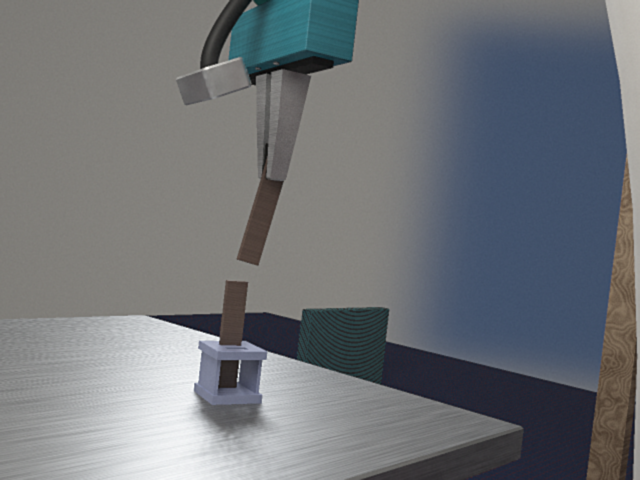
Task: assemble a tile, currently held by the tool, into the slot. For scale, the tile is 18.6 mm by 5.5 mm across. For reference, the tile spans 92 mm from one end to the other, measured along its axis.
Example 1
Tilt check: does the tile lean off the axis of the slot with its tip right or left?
left

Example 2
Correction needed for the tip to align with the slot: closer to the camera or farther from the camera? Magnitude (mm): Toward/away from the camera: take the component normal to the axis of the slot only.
Hard to tell from this view: probably between 4.0 mm closer and 15.0 mm farther. A closer look or another angle would help.

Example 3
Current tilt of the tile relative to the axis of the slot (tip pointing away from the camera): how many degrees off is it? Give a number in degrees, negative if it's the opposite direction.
-4

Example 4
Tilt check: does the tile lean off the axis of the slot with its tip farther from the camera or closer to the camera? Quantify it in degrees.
closer, 4°
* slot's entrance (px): [236, 348]
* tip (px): [247, 262]
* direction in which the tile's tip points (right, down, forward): [-0.28, 0.96, -0.07]
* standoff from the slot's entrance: 72.8 mm
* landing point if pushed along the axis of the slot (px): [237, 349]
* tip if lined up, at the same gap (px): [246, 262]
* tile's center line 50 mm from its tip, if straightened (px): [253, 202]
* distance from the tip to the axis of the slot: 3.9 mm
